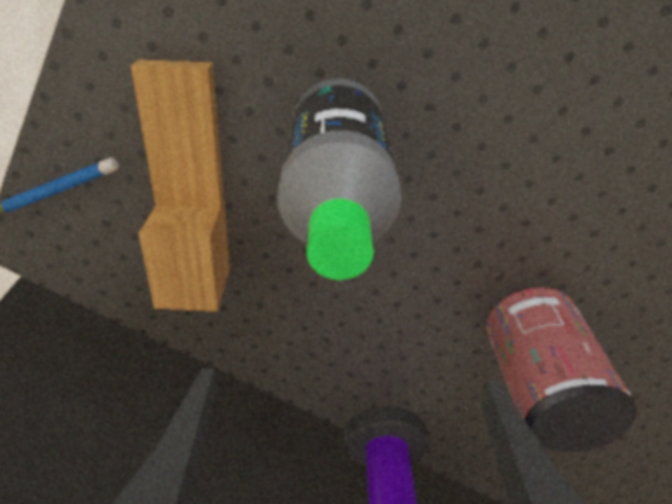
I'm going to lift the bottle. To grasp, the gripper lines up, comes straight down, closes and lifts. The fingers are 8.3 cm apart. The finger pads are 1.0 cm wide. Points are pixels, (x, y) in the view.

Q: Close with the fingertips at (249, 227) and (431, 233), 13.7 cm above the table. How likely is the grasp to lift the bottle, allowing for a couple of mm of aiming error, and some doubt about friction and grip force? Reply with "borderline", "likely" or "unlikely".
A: likely
